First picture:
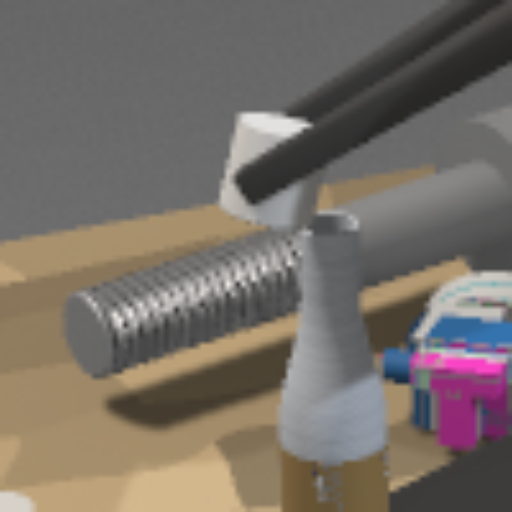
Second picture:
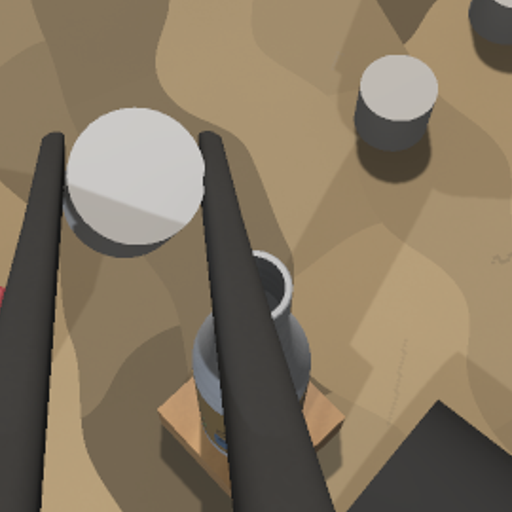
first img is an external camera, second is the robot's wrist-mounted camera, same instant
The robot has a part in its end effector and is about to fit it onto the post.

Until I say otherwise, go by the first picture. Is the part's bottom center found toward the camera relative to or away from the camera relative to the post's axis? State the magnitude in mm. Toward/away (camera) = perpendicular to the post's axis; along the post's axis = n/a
Toward, 15.3 mm

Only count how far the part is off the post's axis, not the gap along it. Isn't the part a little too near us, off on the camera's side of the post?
Yes

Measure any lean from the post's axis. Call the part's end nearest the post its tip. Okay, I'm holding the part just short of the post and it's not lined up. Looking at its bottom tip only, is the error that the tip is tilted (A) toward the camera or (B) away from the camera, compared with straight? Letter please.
A

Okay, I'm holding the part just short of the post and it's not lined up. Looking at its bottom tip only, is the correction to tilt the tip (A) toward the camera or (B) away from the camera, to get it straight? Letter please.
B

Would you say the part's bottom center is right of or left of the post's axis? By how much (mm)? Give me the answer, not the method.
Left, 10.8 mm
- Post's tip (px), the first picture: x=329, y=223
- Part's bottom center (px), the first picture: x=265, y=215
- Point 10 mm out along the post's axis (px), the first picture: x=328, y=170
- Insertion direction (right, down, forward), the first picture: [0.09, 0.86, 0.50]
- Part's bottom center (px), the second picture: x=123, y=196
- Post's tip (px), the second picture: x=252, y=286
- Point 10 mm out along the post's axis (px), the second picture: x=253, y=260
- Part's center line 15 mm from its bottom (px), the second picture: x=136, y=176
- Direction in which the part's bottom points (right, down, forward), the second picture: [-0.05, 0.16, 0.99]
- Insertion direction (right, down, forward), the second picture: [0.14, 0.39, 0.91]
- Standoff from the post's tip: 9.0 mm
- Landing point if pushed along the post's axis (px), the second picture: x=130, y=222
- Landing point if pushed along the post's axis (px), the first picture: x=266, y=264

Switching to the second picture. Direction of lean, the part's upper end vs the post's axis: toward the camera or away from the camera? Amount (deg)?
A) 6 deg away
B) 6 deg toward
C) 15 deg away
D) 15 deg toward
D

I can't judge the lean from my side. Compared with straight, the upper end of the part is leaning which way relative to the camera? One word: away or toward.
toward

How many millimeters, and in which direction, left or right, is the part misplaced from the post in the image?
15.0 mm, left
